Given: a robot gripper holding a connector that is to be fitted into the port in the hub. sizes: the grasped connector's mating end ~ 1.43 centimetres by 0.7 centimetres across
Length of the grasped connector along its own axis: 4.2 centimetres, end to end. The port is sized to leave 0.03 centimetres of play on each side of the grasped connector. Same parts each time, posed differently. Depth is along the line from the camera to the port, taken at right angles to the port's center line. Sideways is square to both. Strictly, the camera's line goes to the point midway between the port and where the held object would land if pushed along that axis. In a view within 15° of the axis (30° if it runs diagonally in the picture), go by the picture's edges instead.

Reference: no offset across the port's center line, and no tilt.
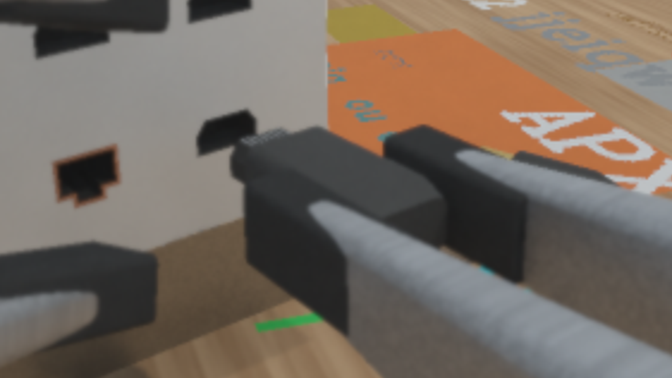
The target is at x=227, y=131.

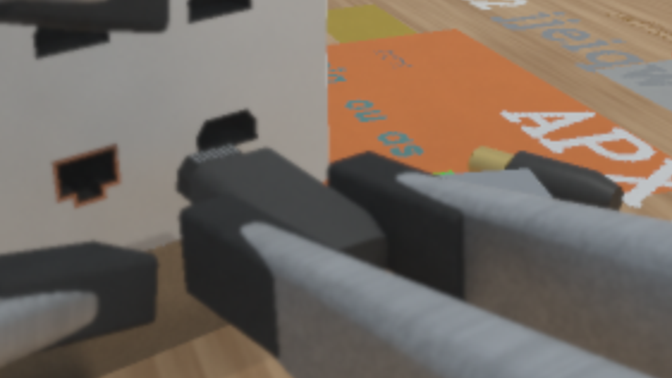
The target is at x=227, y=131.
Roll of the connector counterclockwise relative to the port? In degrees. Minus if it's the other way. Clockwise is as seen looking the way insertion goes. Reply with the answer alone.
-2.9
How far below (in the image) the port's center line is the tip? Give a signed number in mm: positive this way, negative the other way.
7.8
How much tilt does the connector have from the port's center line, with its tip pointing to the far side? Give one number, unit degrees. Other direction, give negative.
-2.5
